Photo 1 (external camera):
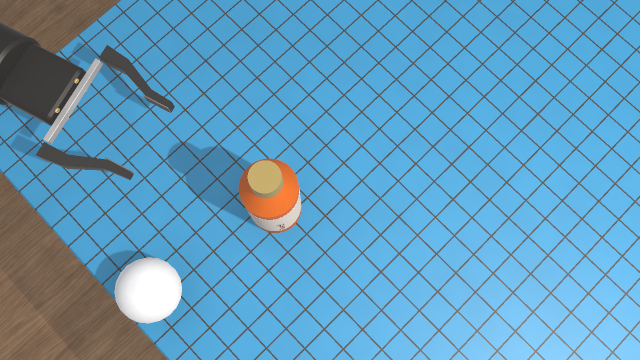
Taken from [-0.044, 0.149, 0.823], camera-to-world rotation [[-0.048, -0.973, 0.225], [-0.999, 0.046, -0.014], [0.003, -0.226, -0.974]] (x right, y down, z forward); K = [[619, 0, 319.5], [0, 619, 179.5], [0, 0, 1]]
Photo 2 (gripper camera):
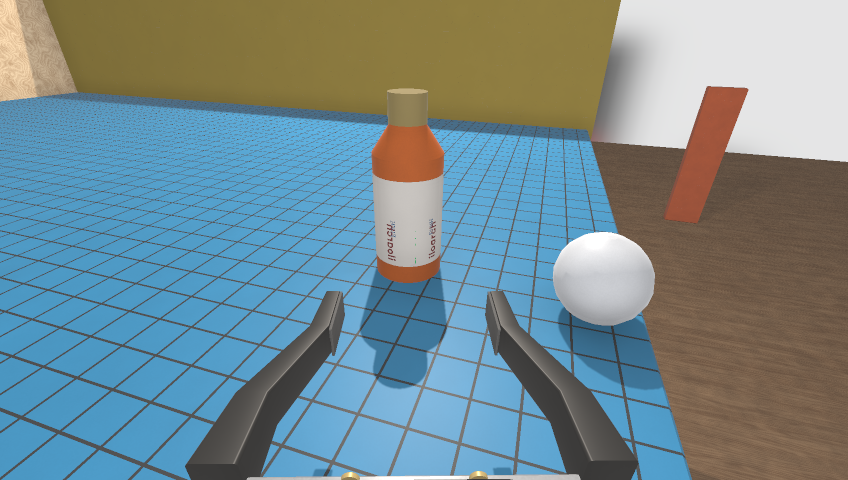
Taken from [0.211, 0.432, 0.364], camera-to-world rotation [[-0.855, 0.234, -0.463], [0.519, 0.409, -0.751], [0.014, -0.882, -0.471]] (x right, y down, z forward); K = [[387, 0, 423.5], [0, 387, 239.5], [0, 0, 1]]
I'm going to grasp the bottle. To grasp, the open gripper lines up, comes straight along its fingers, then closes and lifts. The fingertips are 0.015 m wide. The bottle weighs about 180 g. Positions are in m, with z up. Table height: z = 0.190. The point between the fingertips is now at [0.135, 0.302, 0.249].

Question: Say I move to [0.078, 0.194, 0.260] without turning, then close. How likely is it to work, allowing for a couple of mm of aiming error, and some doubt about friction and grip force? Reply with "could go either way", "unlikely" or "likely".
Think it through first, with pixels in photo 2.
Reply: Open fingertips: [362, 190] and [454, 190]
Their height above the table: 0.070 m
Way in: clear.
The fingers overlap it by 0.019 m from their tips.
Width at the pads: 0.050 m
Once gripped, the pads press on it about 20° from head-on.
Weight: about 180 g
Center of mass: [408, 201]
The pads can hold that.
Answer: likely
